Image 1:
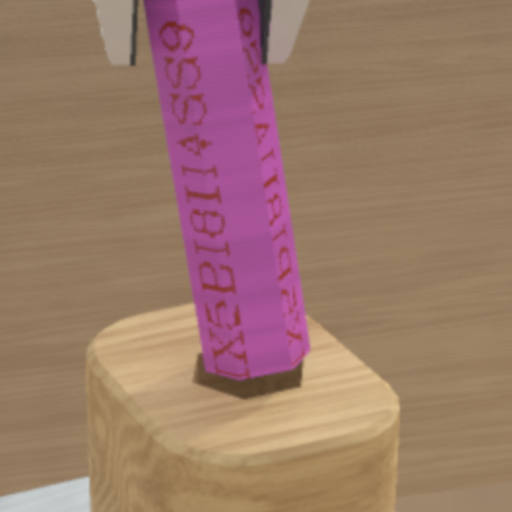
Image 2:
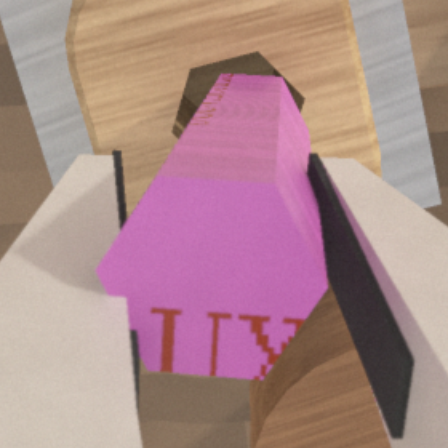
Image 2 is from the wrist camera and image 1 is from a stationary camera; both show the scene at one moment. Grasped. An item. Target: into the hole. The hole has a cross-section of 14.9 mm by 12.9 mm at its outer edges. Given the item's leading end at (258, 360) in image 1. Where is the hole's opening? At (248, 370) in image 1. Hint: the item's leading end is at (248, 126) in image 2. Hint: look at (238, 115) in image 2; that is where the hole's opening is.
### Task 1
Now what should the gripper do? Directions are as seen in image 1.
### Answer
Swing the item's tail end 9.5° right and 9.1° closer to the camera, pivoting on its tip. Turn it 16.9° counterclockwise, as seen from its tail end. Shift the item 1 mm left. Then push it straight in.
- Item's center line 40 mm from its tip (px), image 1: (205, 30)
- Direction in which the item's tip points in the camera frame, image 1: [0.17, 0.94, 0.30]
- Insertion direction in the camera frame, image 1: [0.02, 0.89, 0.46]
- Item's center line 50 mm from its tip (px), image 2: (223, 225)
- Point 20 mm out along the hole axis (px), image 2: (256, 181)
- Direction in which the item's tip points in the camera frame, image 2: [0.12, -0.17, 0.98]
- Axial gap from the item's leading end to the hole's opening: 2 mm
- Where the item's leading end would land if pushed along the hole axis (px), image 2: (247, 122)
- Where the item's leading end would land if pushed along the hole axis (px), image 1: (258, 372)
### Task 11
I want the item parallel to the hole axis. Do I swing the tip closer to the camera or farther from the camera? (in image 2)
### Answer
Closer
